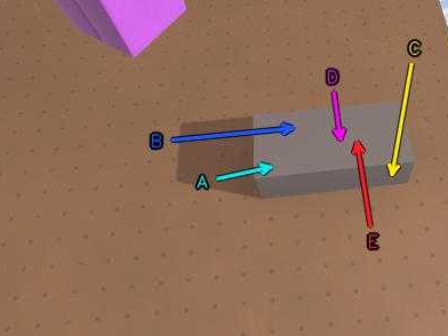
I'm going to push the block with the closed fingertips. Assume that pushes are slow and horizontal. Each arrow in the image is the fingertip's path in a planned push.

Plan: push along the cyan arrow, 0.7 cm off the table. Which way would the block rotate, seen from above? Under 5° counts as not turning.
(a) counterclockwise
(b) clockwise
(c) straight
c
